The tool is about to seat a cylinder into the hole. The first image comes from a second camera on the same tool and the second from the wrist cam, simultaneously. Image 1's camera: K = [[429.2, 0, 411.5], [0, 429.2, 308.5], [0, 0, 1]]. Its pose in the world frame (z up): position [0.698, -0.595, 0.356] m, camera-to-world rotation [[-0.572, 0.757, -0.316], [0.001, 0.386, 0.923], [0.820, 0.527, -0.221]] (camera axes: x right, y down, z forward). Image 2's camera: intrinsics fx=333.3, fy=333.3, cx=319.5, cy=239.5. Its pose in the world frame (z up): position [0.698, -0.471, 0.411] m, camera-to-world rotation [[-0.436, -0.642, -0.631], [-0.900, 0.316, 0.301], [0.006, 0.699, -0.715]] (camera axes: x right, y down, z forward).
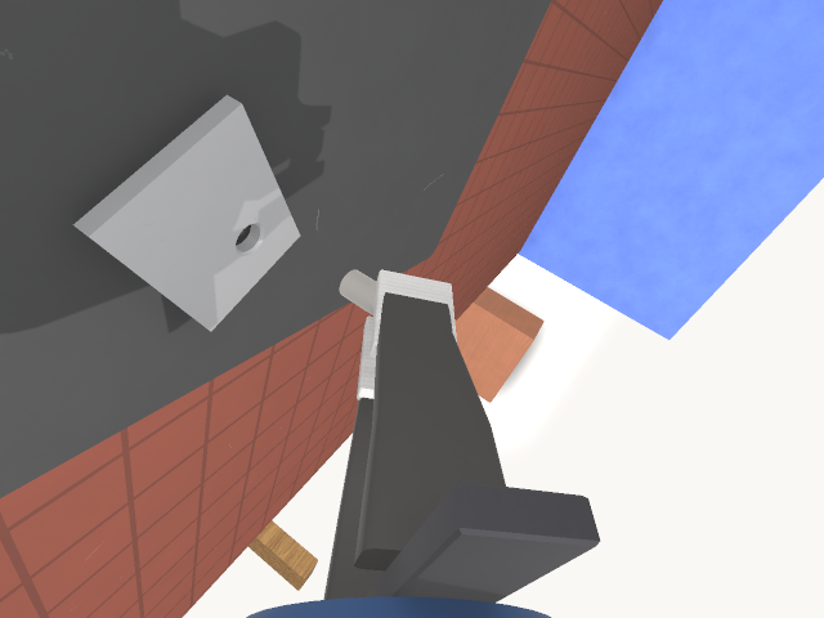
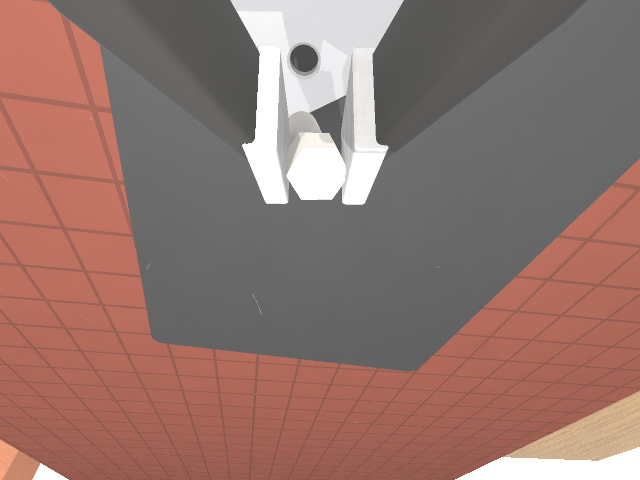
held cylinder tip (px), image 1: [350, 283]
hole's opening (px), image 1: [250, 239]
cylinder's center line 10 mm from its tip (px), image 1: [368, 294]
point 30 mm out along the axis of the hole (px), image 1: [306, 277]
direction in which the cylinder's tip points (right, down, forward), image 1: [-0.78, -0.48, 0.41]
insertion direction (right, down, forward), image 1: [-0.82, -0.53, 0.22]
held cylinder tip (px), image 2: [301, 127]
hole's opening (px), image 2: [303, 61]
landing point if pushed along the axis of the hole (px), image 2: [304, 84]
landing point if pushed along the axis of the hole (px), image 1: [268, 230]

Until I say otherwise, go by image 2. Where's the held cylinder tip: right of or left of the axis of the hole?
right

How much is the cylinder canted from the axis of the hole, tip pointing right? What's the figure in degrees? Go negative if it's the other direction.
-8.0

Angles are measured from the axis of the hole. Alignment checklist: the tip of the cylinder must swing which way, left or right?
right

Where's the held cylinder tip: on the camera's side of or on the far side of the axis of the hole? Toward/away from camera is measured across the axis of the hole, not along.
far side

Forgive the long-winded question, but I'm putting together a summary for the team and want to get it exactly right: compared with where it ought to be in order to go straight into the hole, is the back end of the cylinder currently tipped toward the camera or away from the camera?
Toward

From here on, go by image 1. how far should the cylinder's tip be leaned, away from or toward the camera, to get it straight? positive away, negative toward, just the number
-11.5°

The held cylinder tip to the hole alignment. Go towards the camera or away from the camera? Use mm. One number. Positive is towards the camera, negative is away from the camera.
7

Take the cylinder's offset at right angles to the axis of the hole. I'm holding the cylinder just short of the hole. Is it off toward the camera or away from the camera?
It's off away from the camera.

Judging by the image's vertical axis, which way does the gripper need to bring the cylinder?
Down

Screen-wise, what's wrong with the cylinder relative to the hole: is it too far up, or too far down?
It's too far up on the screen.
